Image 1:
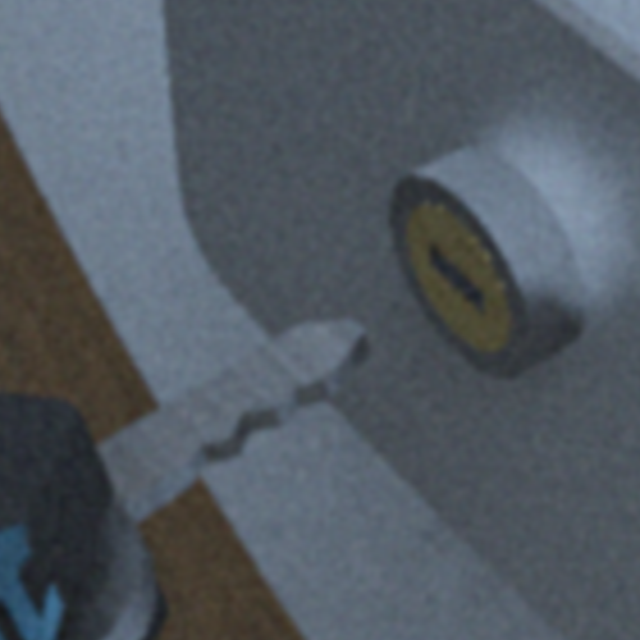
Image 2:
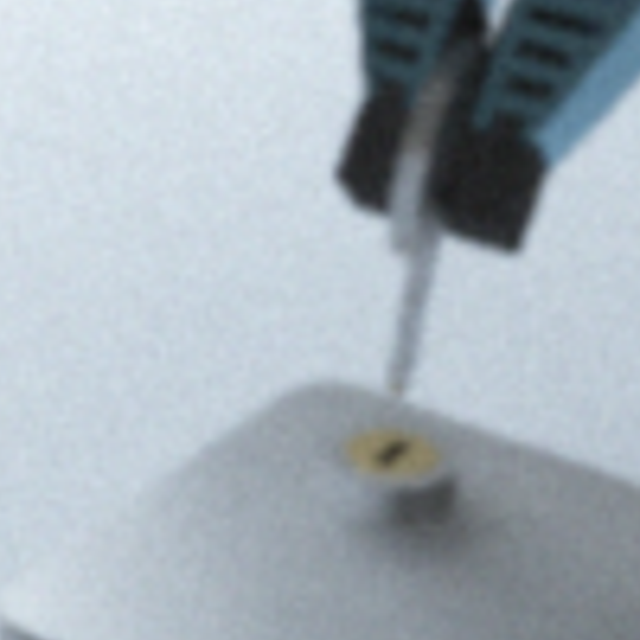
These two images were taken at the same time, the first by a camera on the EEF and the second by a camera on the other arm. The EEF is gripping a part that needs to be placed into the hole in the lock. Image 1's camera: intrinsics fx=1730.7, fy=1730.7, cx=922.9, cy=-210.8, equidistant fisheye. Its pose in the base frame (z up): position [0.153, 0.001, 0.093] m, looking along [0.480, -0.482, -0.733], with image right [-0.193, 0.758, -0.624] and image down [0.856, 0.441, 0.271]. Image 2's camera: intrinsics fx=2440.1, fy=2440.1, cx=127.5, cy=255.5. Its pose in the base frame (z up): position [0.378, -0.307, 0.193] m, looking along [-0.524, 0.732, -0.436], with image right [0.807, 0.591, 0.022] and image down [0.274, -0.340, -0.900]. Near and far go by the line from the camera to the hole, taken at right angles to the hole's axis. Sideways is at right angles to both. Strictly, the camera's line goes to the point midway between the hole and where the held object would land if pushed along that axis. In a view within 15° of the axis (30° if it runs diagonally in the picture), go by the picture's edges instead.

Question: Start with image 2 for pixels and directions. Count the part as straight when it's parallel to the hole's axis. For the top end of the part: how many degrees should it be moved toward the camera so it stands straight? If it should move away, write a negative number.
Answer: -3.4°
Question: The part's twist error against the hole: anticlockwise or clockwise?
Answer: The twist error is anticlockwise.
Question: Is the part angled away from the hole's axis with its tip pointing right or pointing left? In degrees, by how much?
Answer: 5.1° left
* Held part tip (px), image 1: (359, 334)
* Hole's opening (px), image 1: (457, 278)
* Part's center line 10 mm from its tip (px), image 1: (246, 404)
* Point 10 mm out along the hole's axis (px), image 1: (349, 337)
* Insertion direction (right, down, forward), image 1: [0.62, -0.27, 0.73]
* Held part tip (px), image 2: (398, 390)
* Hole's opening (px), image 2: (392, 453)
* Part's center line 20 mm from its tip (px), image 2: (424, 253)
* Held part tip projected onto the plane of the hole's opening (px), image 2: (393, 453)
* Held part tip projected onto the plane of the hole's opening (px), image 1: (458, 280)
